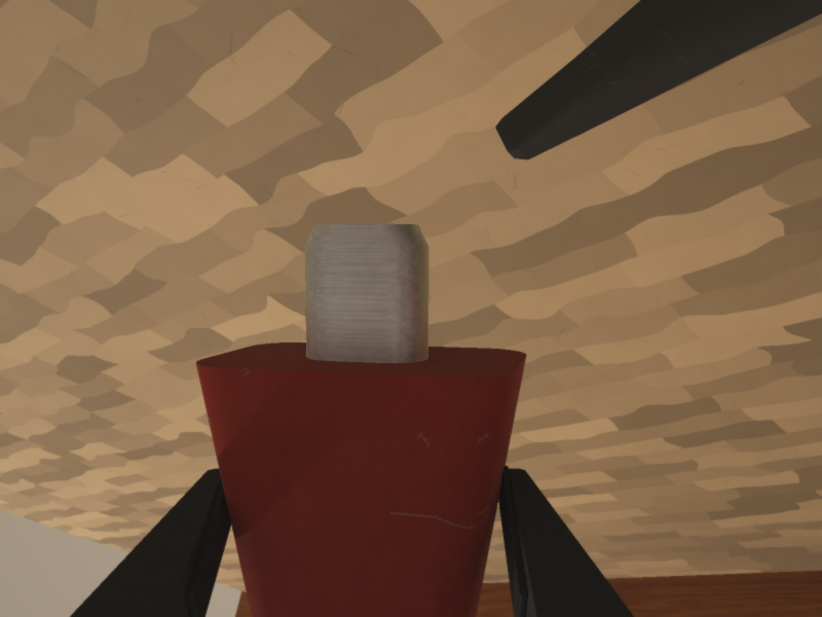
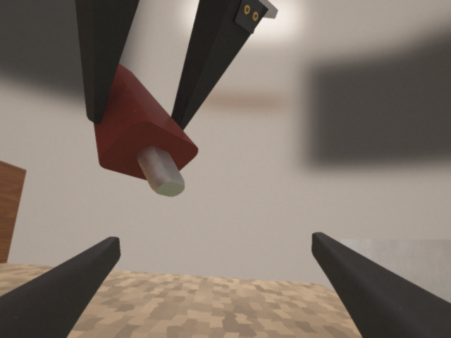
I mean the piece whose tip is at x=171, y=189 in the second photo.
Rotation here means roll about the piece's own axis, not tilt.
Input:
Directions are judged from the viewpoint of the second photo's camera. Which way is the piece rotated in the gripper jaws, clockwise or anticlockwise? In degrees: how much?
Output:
14.1° clockwise
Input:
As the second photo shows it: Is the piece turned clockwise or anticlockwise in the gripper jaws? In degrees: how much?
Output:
14.1° clockwise
